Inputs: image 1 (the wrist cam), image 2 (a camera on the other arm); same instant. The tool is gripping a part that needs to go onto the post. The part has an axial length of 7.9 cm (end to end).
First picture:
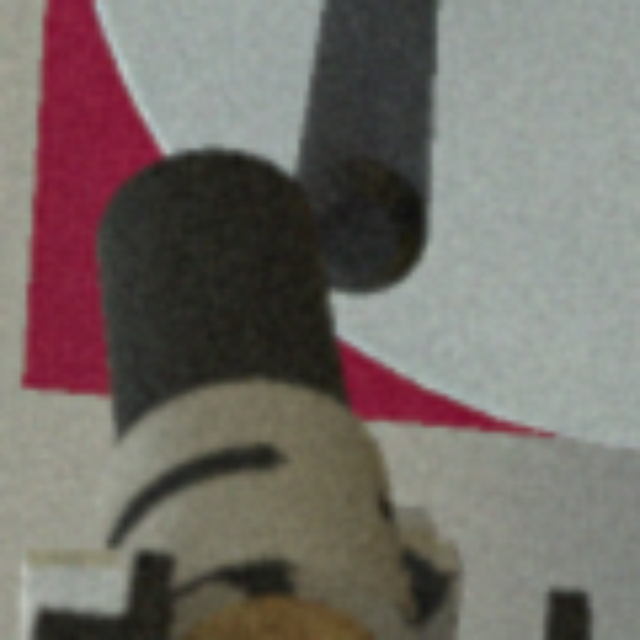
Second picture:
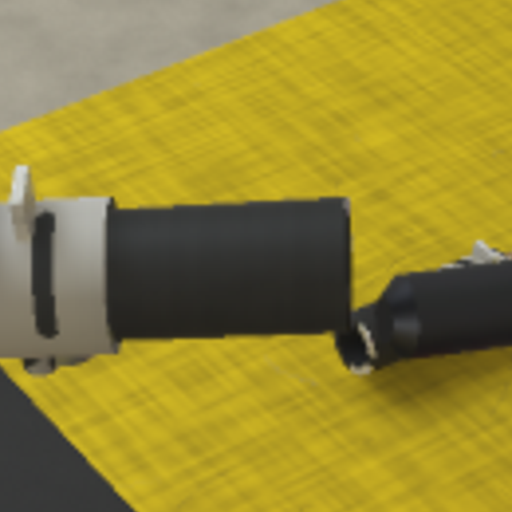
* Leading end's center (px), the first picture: (206, 234)
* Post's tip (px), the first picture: (356, 236)
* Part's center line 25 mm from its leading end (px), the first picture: (250, 543)
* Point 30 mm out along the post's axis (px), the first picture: (336, 428)
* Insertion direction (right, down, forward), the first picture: [0.08, -0.17, 0.98]
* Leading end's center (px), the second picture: (350, 264)
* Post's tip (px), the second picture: (383, 319)
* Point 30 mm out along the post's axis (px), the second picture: (74, 359)
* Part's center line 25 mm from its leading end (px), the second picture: (78, 277)
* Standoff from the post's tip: 5.0 mm
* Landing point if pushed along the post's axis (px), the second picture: (402, 258)
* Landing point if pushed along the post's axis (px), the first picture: (212, 207)

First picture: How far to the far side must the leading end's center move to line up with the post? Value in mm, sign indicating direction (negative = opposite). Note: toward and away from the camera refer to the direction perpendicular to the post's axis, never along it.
+0.2

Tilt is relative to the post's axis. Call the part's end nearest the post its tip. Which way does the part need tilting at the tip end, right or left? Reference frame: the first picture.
Right

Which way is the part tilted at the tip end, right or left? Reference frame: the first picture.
Left

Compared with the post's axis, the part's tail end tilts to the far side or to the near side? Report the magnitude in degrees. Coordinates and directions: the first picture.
Far side, 18°

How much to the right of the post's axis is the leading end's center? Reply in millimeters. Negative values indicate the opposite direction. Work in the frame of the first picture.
-8.3

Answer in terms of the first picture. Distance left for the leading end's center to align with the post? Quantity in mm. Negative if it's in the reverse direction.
-8.3
